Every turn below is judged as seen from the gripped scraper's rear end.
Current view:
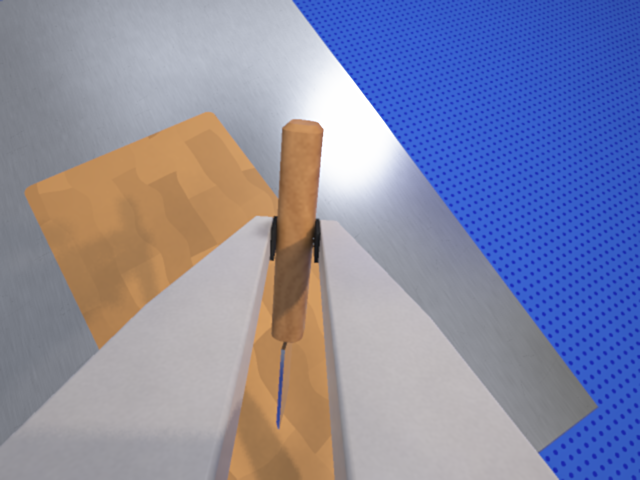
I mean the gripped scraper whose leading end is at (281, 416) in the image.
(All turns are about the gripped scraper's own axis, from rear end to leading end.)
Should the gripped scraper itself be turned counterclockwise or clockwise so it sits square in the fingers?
Counterclockwise
